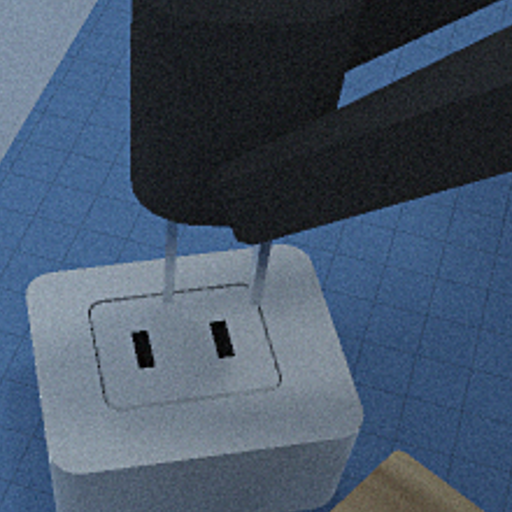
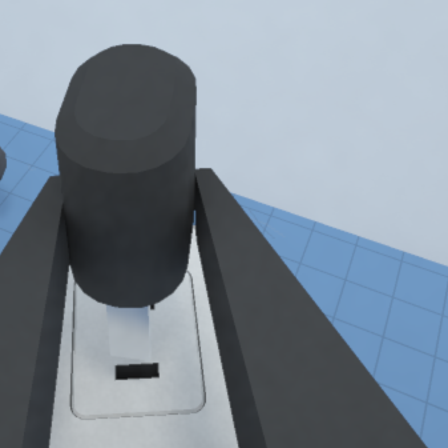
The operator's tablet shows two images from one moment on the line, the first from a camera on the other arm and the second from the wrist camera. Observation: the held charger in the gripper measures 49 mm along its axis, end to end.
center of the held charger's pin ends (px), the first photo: (211, 290)
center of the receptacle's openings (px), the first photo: (182, 344)
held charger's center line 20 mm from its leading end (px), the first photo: (223, 180)
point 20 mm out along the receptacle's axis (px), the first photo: (190, 250)
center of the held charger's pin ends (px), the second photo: (137, 318)
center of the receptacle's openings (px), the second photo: (135, 336)
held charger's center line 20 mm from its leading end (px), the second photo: (133, 238)
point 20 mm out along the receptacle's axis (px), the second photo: (131, 263)
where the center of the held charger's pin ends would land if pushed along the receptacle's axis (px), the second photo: (139, 356)
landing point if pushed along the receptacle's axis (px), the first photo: (205, 338)
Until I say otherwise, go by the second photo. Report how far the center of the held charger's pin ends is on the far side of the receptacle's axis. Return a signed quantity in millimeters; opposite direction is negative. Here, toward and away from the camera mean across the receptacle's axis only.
-4
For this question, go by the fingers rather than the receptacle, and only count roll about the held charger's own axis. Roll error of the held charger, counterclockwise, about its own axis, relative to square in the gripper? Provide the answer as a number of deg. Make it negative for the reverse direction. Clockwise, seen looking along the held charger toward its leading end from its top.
-12
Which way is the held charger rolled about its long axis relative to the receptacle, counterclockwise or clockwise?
clockwise
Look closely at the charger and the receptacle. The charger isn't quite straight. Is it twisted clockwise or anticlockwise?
clockwise
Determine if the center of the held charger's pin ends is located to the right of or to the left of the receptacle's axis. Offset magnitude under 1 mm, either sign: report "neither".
neither
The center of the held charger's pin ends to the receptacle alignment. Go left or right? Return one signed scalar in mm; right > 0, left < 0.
0
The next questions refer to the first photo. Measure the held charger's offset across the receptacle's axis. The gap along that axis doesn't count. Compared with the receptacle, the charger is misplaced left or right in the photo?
Right
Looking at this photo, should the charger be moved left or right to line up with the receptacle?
It should be moved left.
